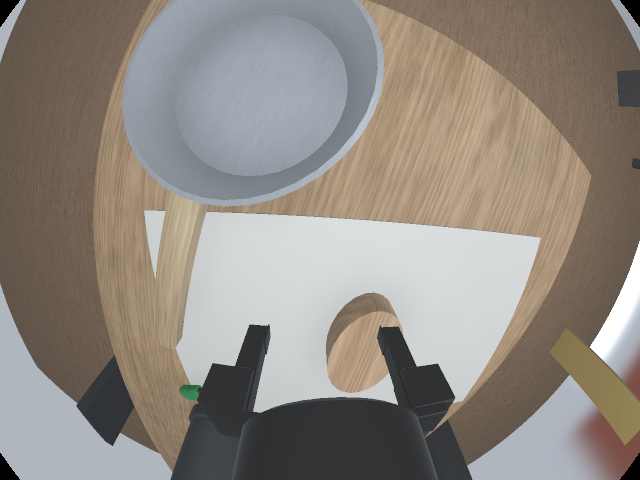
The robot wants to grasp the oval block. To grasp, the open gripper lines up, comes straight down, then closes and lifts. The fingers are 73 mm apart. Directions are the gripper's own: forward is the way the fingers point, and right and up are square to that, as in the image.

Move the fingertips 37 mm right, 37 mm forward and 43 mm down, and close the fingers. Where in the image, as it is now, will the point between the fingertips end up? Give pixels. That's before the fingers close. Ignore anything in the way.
[362, 341]

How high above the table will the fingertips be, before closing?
12 mm

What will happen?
It's held firmly, and lifts cleanly.
